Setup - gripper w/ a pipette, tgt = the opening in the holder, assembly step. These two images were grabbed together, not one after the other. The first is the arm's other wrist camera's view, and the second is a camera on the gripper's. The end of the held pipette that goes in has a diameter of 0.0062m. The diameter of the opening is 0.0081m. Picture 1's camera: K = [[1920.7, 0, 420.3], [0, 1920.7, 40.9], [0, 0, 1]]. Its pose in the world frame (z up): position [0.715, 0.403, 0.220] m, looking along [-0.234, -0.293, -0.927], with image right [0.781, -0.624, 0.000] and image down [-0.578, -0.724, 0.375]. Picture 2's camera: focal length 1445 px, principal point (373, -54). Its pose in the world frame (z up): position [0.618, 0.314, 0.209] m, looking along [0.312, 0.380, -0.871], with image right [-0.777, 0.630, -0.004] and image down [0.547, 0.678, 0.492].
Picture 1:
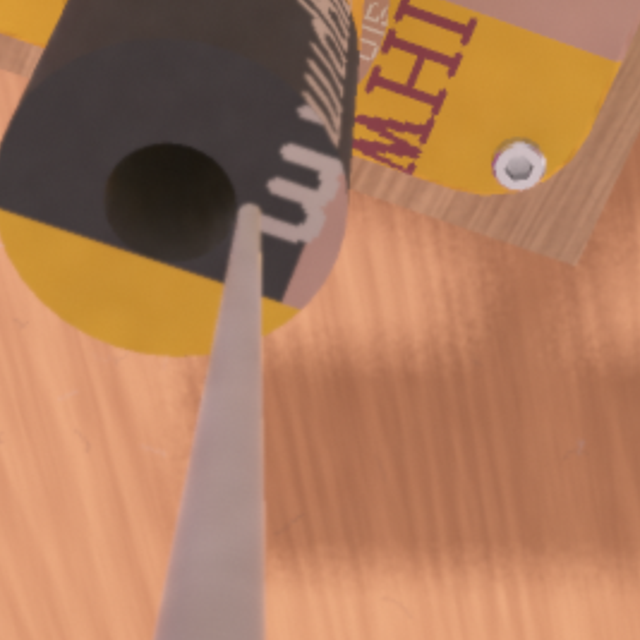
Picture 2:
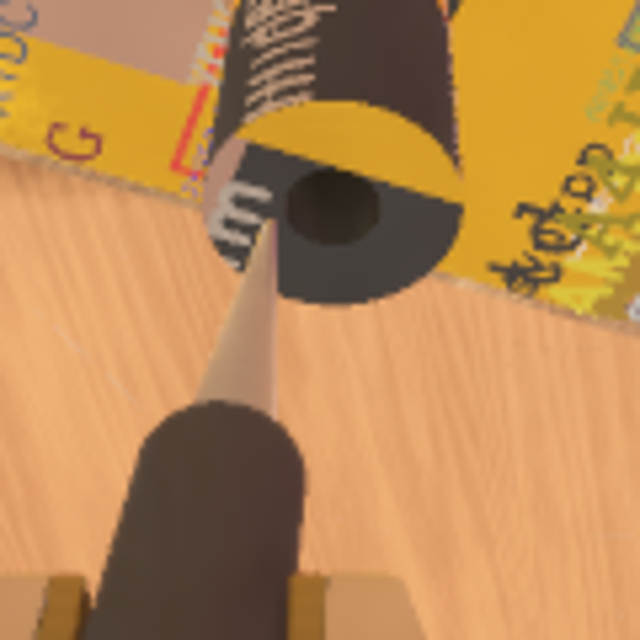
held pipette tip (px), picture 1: (249, 211)
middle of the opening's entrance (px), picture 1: (170, 203)
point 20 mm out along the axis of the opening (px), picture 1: (122, 380)
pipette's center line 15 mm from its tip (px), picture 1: (231, 405)
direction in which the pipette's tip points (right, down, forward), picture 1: [0.00, -0.63, 0.78]
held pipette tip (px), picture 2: (270, 225)
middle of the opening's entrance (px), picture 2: (332, 208)
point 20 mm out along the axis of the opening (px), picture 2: (324, 392)
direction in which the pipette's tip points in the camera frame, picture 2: [0.01, -0.22, 0.98]
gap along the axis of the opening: 1.8 mm
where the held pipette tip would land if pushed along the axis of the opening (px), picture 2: (272, 211)
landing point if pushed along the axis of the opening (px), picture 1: (252, 198)

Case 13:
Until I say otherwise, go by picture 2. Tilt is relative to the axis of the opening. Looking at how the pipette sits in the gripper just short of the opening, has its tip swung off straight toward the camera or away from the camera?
Its tip has swung 17° away from the camera.

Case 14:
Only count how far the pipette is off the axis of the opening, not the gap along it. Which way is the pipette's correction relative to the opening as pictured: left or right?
Right

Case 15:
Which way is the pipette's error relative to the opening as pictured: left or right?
Left

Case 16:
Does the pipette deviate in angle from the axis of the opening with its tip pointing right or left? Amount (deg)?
right, 2°

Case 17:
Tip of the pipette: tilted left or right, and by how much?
Right by 2°

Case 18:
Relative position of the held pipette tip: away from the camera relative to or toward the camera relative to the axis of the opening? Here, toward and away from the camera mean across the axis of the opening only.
away

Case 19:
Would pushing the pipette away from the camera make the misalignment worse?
Yes

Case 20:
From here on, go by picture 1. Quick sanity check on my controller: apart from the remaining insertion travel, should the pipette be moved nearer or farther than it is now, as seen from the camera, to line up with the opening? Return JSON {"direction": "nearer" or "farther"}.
{"direction": "farther"}

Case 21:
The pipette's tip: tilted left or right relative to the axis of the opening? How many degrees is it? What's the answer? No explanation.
left, 4°

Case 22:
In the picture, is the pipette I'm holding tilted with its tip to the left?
Yes

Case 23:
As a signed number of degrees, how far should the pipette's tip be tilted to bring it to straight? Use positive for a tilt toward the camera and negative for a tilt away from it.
-16°

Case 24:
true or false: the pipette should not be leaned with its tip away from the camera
false
